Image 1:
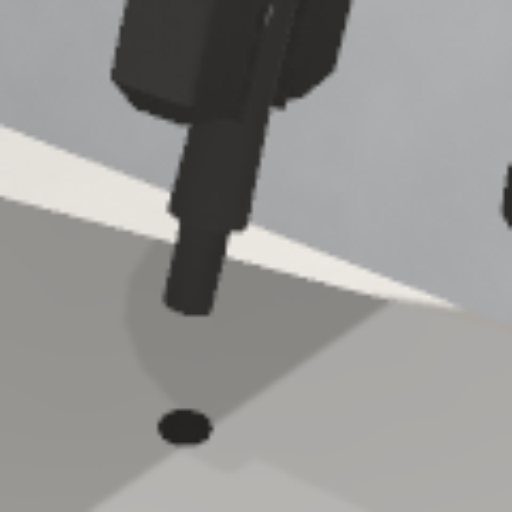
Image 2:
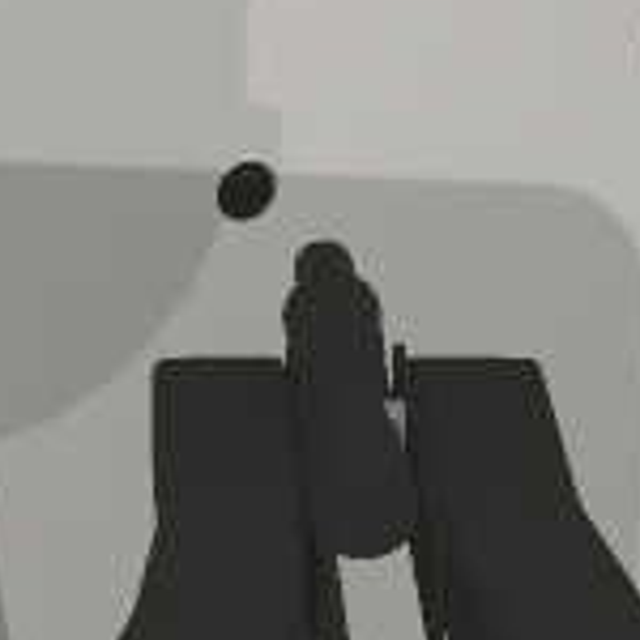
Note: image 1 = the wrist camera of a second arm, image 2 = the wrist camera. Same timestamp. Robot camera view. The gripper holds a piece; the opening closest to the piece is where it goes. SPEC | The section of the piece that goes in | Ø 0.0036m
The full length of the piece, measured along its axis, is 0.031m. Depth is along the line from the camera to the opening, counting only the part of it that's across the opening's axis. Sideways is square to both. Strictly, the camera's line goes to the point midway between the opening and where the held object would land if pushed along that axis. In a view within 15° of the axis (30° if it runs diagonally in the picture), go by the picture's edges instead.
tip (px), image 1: (186, 306)
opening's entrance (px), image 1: (185, 427)
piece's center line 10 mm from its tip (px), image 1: (216, 176)
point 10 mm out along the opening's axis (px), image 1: (185, 325)
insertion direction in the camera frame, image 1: [0.07, 0.83, 0.55]
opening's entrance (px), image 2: (246, 191)
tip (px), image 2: (323, 265)
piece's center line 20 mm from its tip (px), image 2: (348, 416)
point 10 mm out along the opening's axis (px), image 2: (312, 254)
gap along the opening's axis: 11.7 mm
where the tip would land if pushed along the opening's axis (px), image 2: (245, 191)
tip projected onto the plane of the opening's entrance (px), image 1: (185, 427)
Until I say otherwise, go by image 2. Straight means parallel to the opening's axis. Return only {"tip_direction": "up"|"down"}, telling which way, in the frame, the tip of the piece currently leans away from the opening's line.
{"tip_direction": "up"}
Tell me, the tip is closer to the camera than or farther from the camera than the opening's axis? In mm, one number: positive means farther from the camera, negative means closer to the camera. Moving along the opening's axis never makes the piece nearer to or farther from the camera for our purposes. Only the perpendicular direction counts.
-0.1
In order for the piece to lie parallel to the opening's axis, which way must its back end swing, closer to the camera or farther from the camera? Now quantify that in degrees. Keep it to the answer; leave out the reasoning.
15 degrees farther
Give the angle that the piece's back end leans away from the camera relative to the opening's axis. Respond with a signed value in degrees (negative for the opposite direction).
-15
